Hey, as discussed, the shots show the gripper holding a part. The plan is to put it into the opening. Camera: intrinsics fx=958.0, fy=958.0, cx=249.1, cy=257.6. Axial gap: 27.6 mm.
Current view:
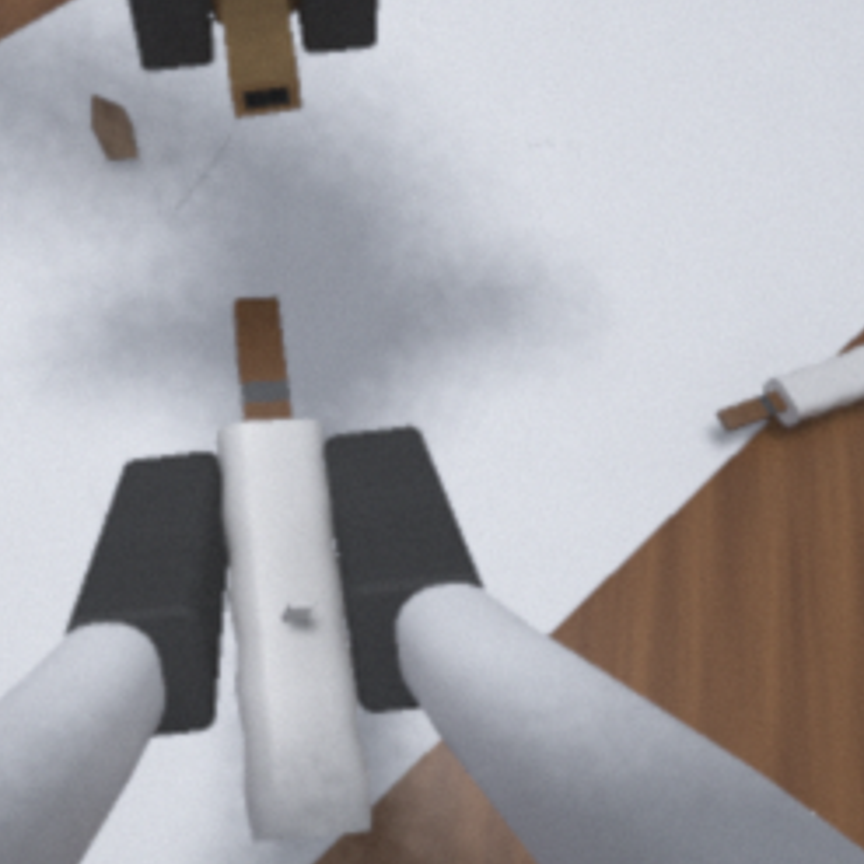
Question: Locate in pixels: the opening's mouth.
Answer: (266, 98)
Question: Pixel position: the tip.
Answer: (254, 302)
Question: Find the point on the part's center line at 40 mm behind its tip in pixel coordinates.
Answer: (296, 704)
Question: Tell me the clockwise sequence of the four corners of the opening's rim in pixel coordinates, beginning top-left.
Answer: (243, 92), (287, 86), (288, 103), (246, 109)
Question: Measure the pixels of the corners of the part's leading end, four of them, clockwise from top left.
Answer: (233, 298), (278, 295), (275, 307), (231, 310)
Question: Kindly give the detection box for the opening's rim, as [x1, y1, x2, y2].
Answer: [243, 86, 288, 109]
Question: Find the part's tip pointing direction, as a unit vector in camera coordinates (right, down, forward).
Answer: [-0.09, -0.88, 0.47]
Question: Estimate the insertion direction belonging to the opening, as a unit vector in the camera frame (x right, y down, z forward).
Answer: [-0.09, -0.88, 0.47]
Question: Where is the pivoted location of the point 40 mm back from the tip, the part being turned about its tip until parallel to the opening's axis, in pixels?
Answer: (296, 704)
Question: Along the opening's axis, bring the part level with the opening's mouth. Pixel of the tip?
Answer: (233, 101)
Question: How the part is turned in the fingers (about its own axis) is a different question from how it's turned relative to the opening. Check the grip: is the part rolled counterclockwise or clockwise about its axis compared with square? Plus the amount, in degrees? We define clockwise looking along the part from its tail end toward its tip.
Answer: Can't tell exactly from this view: somewhere between 14.0° clockwise and 19.0° counterclockwise. I'd look again from closer, or from another side.
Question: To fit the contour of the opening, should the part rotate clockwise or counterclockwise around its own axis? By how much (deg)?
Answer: Hard to tell from this view: probably between 8.0° clockwise and 26.0° counterclockwise. I'd look again from closer, or from another side.
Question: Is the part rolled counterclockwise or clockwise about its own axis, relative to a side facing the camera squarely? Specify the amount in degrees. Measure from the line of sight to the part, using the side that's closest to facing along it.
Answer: Can't tell exactly from this view: probably between 15.0° clockwise and 19.0° counterclockwise. I'd look again from closer, or from another side.
